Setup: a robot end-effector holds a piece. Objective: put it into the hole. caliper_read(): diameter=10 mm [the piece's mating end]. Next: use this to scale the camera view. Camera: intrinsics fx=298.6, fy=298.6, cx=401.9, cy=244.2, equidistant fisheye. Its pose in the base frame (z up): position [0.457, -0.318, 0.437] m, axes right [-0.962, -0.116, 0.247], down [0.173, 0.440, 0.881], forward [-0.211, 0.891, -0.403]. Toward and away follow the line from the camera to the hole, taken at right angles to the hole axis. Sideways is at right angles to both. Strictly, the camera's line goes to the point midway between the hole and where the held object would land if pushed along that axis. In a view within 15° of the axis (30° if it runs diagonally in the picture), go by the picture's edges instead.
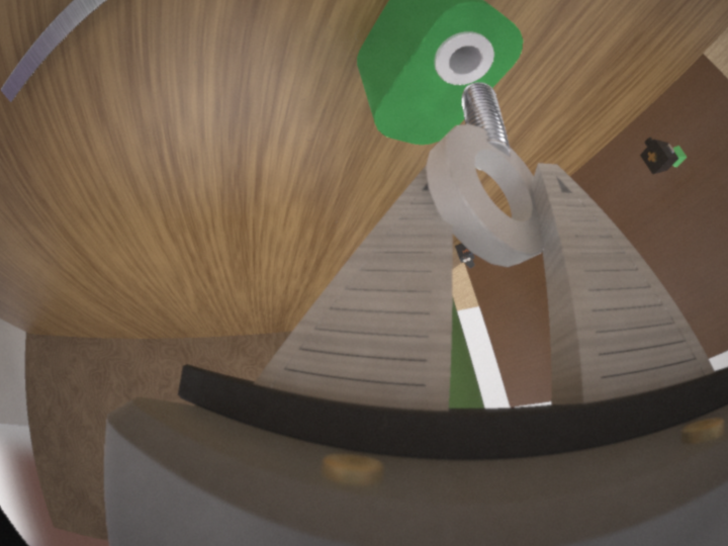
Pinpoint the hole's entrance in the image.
(466, 60)
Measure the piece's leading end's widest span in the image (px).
33 px
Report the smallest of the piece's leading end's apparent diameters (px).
27 px
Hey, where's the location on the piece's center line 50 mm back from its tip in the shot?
(502, 249)
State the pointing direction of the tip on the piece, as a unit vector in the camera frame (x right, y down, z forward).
[0.08, -0.87, 0.49]
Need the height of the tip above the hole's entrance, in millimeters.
14.1 mm
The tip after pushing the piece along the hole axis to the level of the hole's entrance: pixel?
(460, 70)
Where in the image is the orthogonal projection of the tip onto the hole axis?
(485, 85)
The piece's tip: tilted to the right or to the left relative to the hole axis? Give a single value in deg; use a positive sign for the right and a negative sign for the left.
11
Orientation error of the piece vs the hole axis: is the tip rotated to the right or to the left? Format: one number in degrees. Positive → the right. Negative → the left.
11
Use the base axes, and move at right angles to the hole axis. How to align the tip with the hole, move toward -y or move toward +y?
-y
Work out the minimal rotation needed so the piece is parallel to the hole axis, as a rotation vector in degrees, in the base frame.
[-3, -19, 0]
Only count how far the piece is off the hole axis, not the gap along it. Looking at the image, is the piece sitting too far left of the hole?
Yes
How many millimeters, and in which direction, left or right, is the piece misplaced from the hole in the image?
3.3 mm, left
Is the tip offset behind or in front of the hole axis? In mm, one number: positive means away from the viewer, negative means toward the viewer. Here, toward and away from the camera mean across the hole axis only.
1.9
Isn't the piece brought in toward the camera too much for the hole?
No
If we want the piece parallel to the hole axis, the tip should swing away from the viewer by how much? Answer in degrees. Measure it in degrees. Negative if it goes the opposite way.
-16
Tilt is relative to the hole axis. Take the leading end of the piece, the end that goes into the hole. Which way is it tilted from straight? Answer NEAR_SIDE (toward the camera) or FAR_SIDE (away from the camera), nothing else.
FAR_SIDE
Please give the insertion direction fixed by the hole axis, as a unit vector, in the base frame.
[0.00, 0.00, -1.00]
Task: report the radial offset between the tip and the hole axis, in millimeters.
3.8 mm
